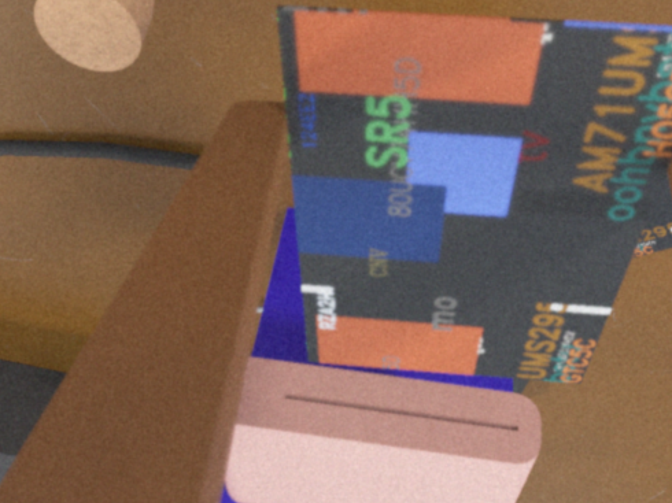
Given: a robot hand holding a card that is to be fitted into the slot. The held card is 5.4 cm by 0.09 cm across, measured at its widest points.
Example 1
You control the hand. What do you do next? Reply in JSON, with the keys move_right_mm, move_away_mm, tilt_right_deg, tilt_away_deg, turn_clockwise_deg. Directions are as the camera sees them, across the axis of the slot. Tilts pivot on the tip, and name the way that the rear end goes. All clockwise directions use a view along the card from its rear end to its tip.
{"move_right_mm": -7.2, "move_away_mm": 4.6, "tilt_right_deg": 2, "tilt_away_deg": 0, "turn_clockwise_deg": 2}
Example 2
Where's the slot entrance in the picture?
(400, 412)
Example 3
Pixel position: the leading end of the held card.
(443, 371)
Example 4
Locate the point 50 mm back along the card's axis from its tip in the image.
(467, 209)
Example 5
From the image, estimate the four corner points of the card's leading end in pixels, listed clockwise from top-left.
(315, 358), (573, 379), (573, 383), (315, 362)
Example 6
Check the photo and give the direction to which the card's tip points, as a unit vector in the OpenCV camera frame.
[0.01, 0.65, 0.76]
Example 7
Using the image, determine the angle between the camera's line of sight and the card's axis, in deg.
29.9 degrees
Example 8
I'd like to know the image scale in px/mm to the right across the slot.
4.4
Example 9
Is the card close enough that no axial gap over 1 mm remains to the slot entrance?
no
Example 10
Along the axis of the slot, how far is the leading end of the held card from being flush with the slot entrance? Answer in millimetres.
30.1 mm
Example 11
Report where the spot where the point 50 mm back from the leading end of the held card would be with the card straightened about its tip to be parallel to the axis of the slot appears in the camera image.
(479, 210)
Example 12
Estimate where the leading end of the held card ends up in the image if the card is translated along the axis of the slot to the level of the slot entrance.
(428, 437)
